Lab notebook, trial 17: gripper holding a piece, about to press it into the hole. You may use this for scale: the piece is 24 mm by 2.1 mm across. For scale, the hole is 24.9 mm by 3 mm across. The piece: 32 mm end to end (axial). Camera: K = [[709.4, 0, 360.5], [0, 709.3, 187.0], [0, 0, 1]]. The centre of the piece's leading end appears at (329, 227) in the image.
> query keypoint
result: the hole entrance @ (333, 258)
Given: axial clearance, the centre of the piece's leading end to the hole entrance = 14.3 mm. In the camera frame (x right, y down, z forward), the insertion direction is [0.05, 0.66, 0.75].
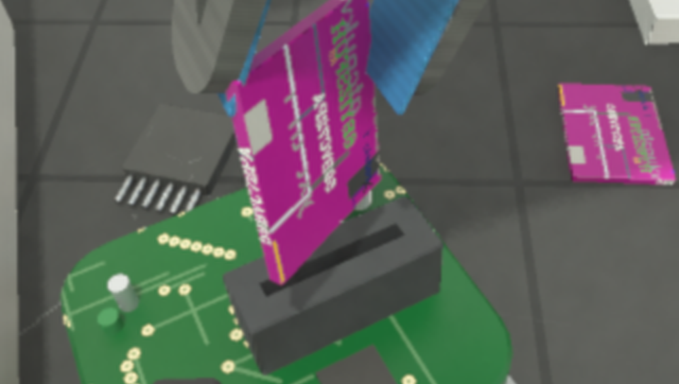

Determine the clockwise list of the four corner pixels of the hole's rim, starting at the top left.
(259, 283), (396, 222), (405, 235), (266, 297)
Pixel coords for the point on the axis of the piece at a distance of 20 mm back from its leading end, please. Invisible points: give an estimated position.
(312, 113)
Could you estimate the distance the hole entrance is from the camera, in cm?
11.6 cm
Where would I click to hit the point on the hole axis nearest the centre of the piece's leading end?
(326, 201)
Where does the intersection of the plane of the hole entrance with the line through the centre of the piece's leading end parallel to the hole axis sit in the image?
(336, 283)
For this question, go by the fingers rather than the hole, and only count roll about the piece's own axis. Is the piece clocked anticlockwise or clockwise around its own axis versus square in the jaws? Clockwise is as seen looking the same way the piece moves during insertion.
anticlockwise
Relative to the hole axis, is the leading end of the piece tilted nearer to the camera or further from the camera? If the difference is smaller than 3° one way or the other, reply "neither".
nearer
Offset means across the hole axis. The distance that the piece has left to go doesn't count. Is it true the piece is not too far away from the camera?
Yes
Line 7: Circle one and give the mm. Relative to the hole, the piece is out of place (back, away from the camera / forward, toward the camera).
Forward, toward the camera, 4.9 mm
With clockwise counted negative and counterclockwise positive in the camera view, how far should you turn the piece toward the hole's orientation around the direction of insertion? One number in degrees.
-29°
